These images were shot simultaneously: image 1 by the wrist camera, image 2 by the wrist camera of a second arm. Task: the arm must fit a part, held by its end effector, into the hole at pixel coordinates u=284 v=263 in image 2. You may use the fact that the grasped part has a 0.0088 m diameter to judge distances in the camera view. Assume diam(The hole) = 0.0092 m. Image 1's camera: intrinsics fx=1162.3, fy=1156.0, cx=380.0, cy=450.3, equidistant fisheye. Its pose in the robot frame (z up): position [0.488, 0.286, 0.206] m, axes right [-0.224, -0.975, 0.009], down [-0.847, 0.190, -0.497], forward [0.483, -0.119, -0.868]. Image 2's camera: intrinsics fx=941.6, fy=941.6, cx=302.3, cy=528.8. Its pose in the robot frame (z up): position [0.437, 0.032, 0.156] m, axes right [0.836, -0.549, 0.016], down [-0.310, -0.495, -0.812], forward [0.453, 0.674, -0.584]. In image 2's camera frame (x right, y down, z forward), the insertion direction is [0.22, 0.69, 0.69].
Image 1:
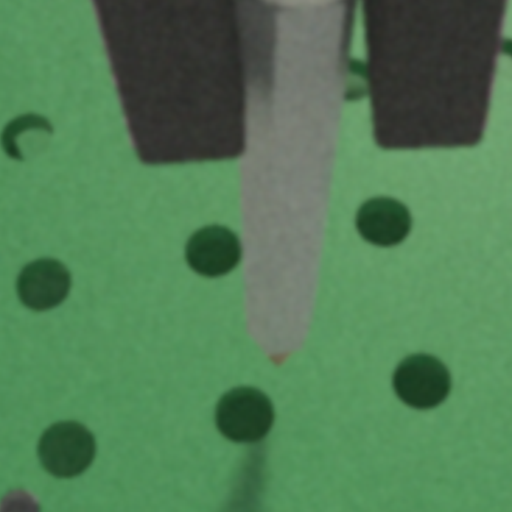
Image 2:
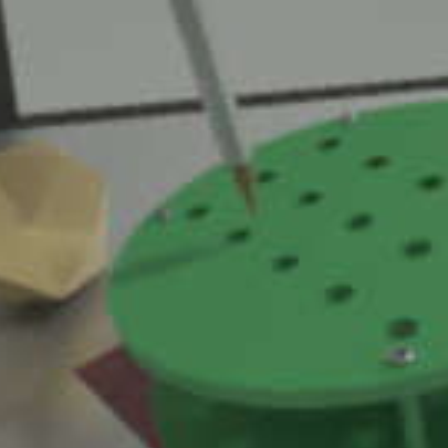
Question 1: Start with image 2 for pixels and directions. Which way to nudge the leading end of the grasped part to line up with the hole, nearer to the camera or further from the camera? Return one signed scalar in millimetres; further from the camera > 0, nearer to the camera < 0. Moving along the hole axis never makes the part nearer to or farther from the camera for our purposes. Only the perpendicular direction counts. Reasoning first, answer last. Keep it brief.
Image 2: leading end at (256, 218), hole at (284, 263)
Image 1: leading end at (277, 363), hole at (421, 381)
Let g be the gap along the axis, d the offset away from image 2's camera, and s the offset to the right in image 2
s ≈ -4.6 mm
In image 2 it looks 14.9 mm out along the axis: 0.88 g + 0.47 d = 14.9
In image 1 it looks -20.6 mm across the axis (right is positive): -0.99 d - 0.1 s = -20.6
Solving: g = 5.6 mm, d = 21.3 mm
=> -21.3
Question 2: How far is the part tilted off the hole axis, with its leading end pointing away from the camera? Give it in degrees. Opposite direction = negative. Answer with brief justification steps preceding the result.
If it were straight, the part would be seen about 65° from end-on
It's seen about 63° from end-on
Its rear end leans 65 - 63 = 2° nearer to the camera, so its leading end points further from the camera
=> +2
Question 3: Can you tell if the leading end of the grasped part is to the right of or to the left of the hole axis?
left
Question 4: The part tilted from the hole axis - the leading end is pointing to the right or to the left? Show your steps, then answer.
Leading end at (256, 218)
50 mm back along its center line: (202, 49)
If it were straight, that would be at (208, 45)
The difference has a component of 7.3 px to the left
At about 3.77 px/mm, that's 7.3 / 3.77 = 1.9 mm
Its rear end leans asin(1.9 / 50) = 2° that way, so its leading end points to the right
=> right
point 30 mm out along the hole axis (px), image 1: (446, 311)
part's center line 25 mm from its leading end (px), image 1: (280, 310)
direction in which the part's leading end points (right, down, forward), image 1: [-0.10, 0.19, 0.98]
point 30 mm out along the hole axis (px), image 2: (258, 164)
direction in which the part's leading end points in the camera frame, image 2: [0.25, 0.66, 0.71]
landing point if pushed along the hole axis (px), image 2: (261, 234)
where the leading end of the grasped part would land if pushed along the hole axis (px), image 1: (278, 375)
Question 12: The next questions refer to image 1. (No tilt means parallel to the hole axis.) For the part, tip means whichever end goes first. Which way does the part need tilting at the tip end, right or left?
Right
